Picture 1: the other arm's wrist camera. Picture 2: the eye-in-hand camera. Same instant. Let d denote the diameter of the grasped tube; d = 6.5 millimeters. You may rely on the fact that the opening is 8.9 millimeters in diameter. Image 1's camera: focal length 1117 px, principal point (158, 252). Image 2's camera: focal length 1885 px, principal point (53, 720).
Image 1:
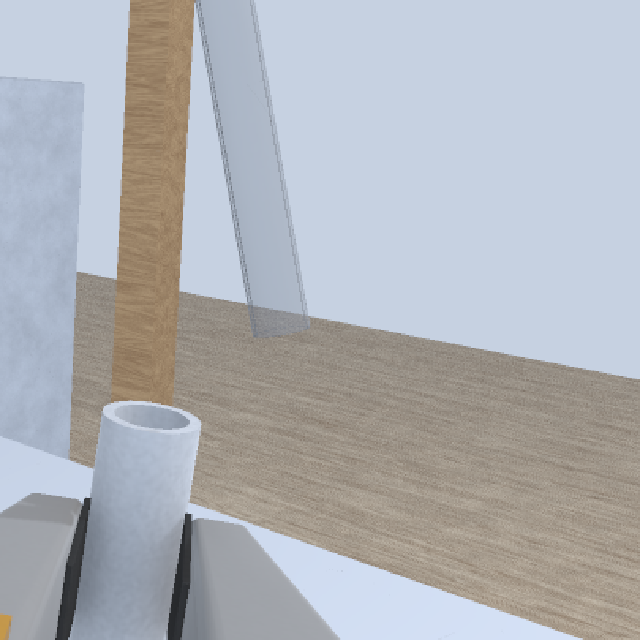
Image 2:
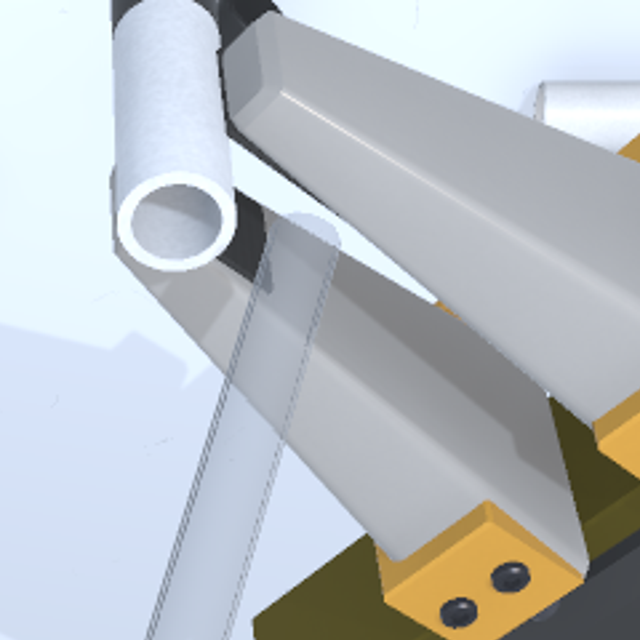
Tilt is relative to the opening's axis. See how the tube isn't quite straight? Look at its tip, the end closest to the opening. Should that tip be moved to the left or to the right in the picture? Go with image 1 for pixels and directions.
Left
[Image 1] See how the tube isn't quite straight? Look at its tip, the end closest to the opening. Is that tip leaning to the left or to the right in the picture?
Right
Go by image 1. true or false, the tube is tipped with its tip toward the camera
true
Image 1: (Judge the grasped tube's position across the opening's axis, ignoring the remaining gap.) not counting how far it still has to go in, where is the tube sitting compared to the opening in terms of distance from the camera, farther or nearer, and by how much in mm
nearer, 3 mm
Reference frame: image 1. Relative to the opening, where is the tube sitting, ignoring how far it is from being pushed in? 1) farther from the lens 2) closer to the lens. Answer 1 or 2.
2
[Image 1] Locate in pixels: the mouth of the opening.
(151, 416)
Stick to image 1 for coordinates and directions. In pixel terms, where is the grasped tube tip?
(281, 331)
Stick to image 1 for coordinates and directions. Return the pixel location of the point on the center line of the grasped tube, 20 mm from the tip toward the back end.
(251, 154)
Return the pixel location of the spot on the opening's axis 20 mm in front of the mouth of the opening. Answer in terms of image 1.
(177, 248)
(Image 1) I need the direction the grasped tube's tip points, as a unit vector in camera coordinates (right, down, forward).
[0.17, 0.98, 0.04]
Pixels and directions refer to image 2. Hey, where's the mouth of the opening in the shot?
(176, 222)
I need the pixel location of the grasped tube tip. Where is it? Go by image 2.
(305, 238)
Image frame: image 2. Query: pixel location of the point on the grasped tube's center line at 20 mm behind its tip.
(254, 412)
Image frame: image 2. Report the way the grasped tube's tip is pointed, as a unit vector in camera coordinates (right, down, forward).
[0.28, -0.85, 0.44]
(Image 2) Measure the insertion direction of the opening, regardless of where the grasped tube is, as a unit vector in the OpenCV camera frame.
[0.00, -0.78, 0.62]
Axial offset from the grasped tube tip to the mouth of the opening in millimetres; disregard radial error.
13 mm
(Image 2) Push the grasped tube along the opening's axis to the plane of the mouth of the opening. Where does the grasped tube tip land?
(294, 152)
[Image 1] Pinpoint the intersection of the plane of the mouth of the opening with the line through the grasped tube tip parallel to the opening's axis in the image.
(262, 442)
